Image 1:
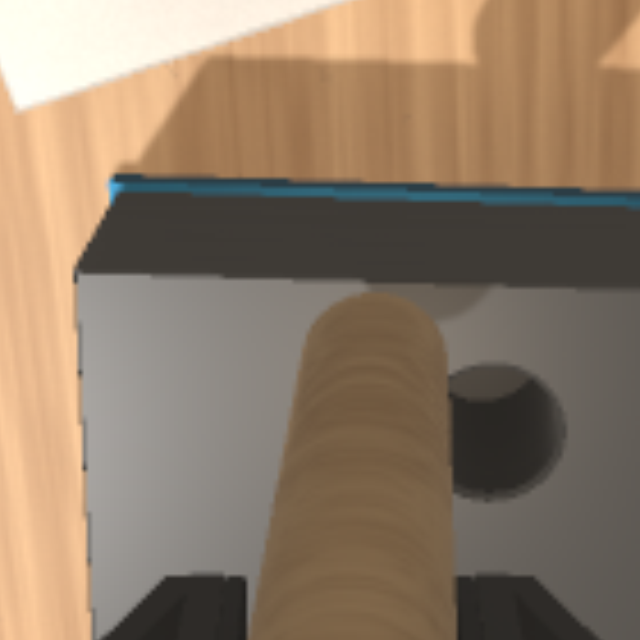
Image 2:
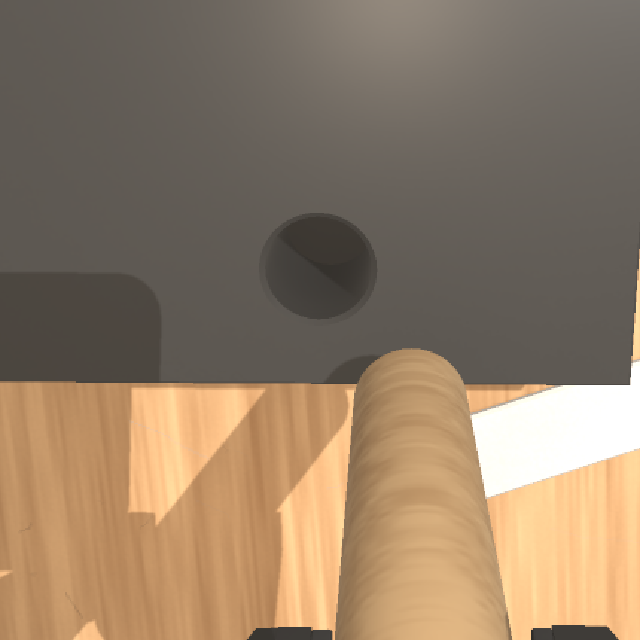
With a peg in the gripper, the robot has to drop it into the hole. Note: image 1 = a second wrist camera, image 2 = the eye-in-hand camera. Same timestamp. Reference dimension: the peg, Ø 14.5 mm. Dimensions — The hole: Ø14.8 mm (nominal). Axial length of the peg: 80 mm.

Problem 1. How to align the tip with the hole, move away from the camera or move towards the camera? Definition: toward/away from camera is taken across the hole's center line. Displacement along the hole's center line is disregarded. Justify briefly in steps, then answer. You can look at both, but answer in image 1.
Image 1: tip at [374, 363], hole at [491, 433]
Image 2: tip at [410, 402], hole at [318, 269]
Let g be the gap along the axis, d the offset away from image 1's camera, and s the offset to the right in image 1
s ≈ -11.9 mm
In image 1 it looks -8.0 mm out along the axis: 0.38 g + 0.92 d + 0.07 s = -8.0
In image 2 it looks 13.4 mm out along the axis: 0.28 g - 0.91 d + 0.29 s = 13.4
Solving: g = 14.9 mm, d = -13.9 mm
Answer: Away
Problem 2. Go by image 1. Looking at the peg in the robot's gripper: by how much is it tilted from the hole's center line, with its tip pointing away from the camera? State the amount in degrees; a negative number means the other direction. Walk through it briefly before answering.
Tip at [374, 363]
50 mm back along its center line: [357, 584]
If it were straight, that would be at [359, 595]
The difference has a component of 10.9 px towards the camera
At about 12.04 px/mm, that's 10.9 / 12.04 = 0.9 mm
Its back end leans asin(0.9 / 50) = 1° that way, so its tip points away from the camera
Answer: 1
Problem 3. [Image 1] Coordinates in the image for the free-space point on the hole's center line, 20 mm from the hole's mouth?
[498, 509]
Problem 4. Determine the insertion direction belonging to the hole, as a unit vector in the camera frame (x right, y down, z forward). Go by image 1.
[0.03, -0.46, 0.89]
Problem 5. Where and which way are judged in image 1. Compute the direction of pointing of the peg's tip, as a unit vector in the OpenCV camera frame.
[0.04, -0.44, 0.89]
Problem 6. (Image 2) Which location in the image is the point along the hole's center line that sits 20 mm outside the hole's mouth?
[306, 315]
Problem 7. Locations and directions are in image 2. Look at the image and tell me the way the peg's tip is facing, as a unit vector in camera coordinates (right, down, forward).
[-0.05, -0.22, 0.97]
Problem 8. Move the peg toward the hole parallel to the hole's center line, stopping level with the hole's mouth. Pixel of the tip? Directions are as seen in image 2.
[408, 359]
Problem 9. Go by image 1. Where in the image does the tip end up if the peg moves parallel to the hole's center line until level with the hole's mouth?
[377, 314]
